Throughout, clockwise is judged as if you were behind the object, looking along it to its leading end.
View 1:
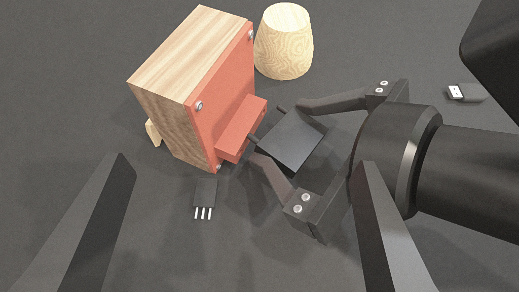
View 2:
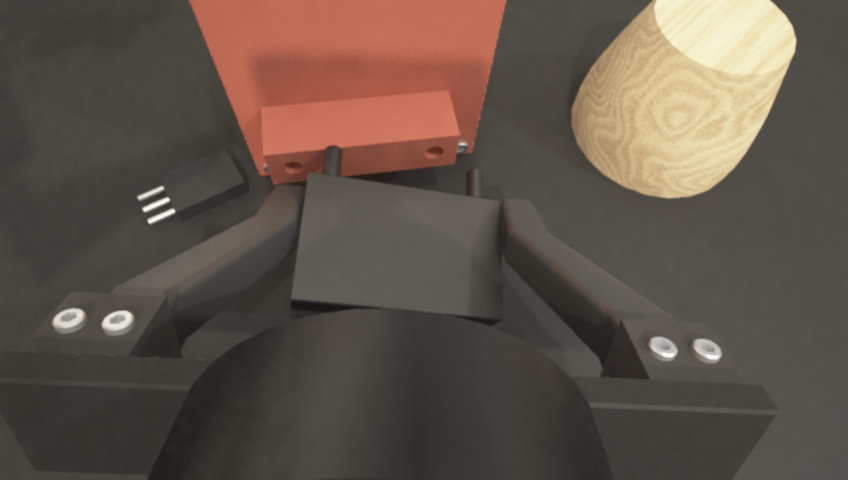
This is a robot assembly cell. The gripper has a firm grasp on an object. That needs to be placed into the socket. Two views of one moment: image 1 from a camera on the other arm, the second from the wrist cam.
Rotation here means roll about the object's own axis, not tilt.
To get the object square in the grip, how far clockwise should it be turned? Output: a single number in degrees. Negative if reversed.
-11

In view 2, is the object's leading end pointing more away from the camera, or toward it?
away

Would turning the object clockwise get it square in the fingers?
no
